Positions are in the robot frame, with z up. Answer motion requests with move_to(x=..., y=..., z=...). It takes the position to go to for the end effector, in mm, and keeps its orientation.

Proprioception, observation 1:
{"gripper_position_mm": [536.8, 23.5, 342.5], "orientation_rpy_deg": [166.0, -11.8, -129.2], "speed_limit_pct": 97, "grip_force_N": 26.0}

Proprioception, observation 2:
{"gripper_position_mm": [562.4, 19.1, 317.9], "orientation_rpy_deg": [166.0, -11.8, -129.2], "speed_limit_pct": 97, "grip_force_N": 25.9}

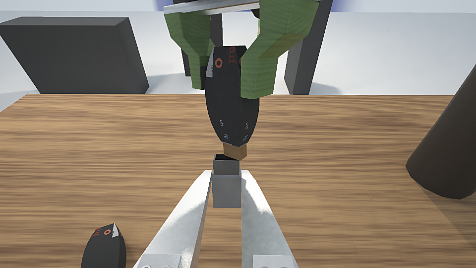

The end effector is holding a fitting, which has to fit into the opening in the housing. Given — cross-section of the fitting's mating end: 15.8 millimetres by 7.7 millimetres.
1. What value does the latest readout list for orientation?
[166.0, -11.8, -129.2]
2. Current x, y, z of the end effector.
[562.4, 19.1, 317.9]
